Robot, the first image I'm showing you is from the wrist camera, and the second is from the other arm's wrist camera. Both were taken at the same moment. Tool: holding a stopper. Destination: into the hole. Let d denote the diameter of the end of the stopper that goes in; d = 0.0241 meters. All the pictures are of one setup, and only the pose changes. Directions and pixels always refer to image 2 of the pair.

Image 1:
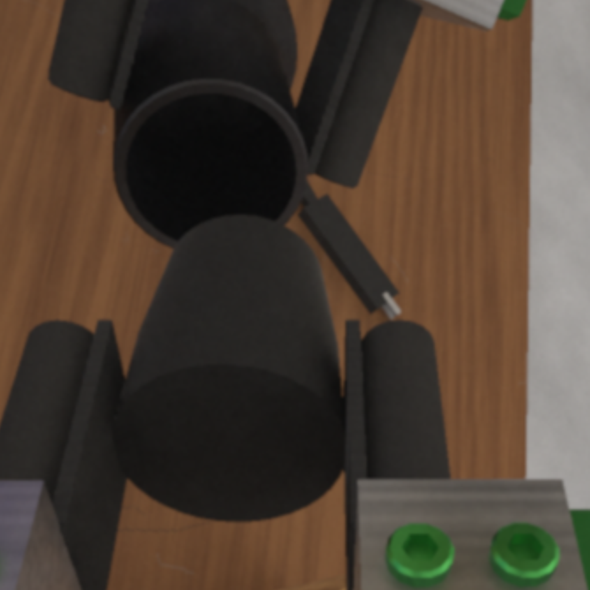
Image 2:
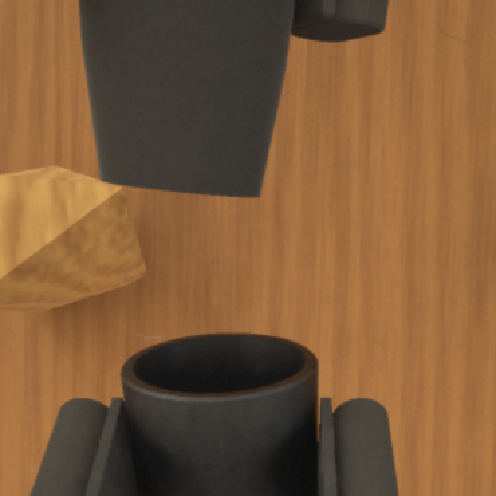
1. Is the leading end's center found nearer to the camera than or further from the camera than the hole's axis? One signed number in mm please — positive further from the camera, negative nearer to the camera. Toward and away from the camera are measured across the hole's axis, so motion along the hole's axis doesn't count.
2
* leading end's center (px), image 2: (181, 188)
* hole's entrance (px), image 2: (220, 361)
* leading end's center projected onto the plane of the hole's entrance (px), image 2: (197, 359)
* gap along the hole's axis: 23 mm

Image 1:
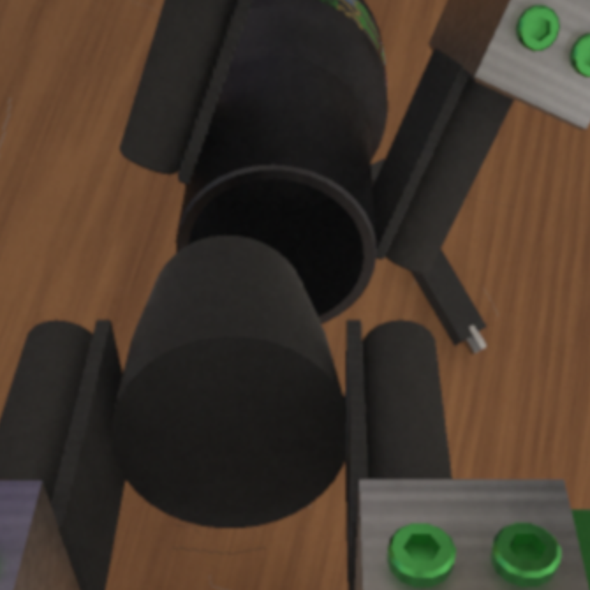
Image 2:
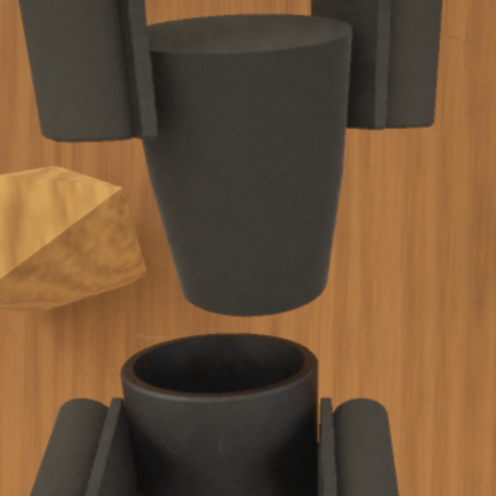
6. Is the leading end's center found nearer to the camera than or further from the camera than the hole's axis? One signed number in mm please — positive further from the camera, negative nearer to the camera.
2
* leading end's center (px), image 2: (254, 282)
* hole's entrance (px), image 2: (220, 361)
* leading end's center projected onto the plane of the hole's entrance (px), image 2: (257, 354)
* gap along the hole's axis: 10 mm
